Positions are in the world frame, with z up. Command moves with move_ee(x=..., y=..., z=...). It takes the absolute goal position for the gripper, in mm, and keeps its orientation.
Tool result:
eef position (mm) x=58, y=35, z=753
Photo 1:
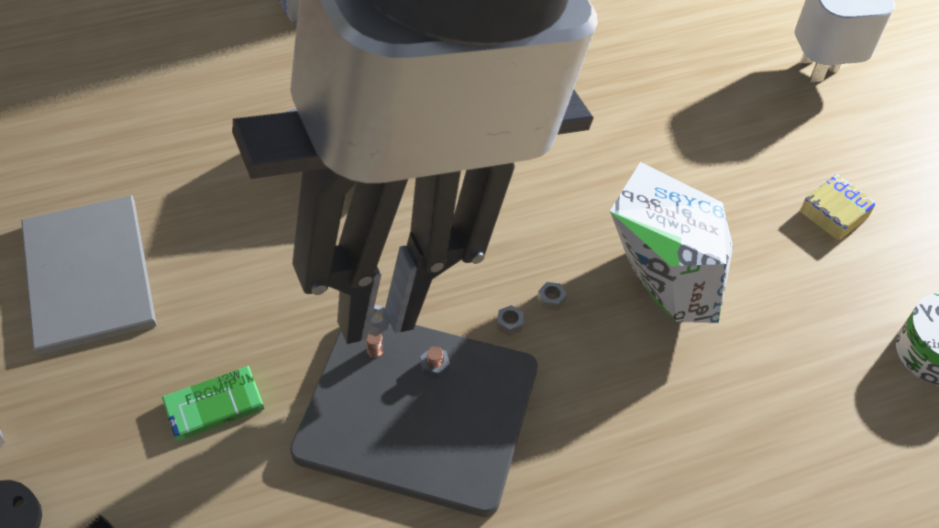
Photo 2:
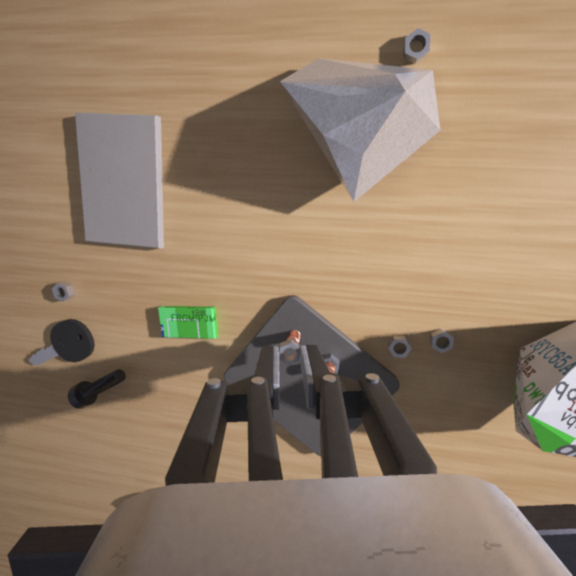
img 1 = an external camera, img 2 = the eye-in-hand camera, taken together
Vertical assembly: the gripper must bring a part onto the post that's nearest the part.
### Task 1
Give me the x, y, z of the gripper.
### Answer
x=58, y=35, z=753
